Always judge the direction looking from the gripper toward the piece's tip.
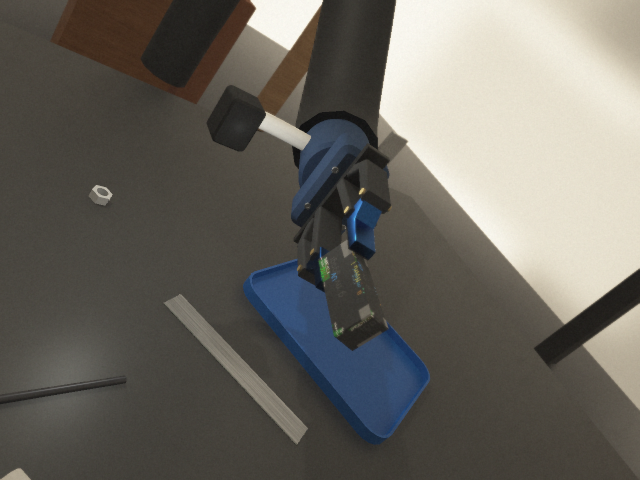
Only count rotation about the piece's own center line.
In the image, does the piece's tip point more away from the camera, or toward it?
toward
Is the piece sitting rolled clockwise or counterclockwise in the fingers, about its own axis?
counterclockwise
